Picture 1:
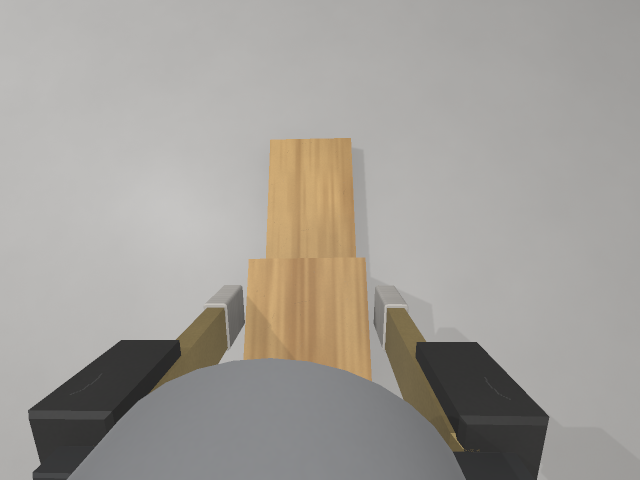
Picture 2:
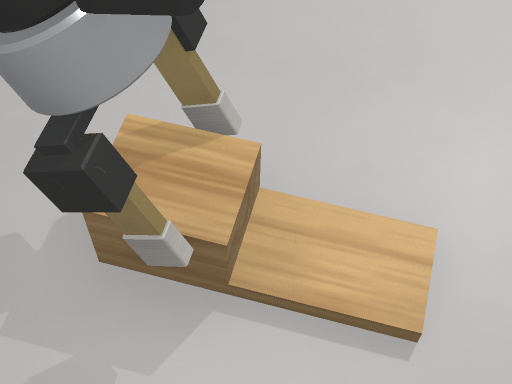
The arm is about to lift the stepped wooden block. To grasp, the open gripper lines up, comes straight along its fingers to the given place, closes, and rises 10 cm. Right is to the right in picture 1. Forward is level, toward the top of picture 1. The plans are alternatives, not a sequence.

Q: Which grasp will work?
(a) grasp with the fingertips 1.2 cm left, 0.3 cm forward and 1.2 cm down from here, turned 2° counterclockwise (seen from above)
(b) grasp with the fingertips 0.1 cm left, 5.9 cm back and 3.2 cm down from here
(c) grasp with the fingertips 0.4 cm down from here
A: (c)

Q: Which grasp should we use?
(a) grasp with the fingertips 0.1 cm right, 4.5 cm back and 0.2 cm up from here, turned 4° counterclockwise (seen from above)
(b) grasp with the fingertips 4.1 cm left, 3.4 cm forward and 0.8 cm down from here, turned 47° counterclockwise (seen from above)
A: (a)

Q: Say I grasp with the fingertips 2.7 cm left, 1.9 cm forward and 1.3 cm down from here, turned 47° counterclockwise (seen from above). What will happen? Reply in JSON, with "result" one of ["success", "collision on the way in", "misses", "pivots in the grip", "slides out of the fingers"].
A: {"result": "slides out of the fingers"}

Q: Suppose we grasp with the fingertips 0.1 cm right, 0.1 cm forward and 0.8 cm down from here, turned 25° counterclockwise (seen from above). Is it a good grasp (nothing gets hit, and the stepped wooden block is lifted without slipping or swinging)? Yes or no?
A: No

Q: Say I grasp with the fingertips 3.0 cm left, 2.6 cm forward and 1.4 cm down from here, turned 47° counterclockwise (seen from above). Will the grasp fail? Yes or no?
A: Yes

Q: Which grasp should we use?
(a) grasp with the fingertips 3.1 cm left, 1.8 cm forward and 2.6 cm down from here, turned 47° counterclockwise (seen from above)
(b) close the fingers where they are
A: (b)

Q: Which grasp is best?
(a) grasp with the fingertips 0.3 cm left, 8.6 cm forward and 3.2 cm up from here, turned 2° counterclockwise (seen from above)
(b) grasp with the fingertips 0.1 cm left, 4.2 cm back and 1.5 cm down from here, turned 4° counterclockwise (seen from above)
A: (b)
